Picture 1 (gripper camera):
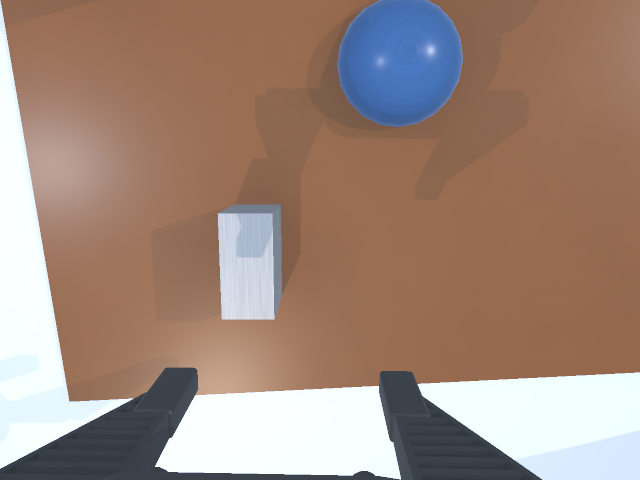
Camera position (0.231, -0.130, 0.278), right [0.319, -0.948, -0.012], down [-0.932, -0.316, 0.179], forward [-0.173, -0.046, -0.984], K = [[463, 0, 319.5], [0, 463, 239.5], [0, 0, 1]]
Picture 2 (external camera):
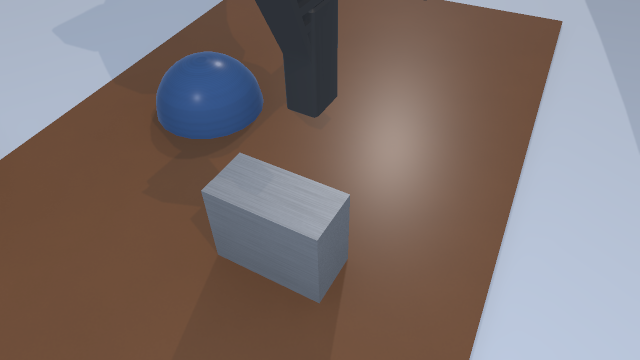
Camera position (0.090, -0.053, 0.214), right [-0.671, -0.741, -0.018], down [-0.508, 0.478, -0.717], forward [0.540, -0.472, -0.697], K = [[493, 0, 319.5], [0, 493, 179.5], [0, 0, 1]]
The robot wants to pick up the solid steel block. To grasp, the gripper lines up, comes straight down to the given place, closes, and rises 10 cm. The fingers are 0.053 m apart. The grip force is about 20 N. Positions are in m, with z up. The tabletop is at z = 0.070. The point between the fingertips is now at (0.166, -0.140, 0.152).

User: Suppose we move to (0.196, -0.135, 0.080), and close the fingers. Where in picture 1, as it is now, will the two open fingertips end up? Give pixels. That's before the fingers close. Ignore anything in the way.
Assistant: (249, 237) and (371, 238)

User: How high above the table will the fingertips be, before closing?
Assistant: 0.010 m

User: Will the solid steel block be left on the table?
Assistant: Yes.

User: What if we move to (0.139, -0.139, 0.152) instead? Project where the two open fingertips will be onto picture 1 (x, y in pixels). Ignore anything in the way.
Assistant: (171, 457) and (345, 460)

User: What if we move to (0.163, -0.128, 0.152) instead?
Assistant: (155, 375) and (336, 378)

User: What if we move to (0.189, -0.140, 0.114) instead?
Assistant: (242, 276) and (388, 278)

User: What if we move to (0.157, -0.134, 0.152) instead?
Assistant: (171, 399) and (350, 402)
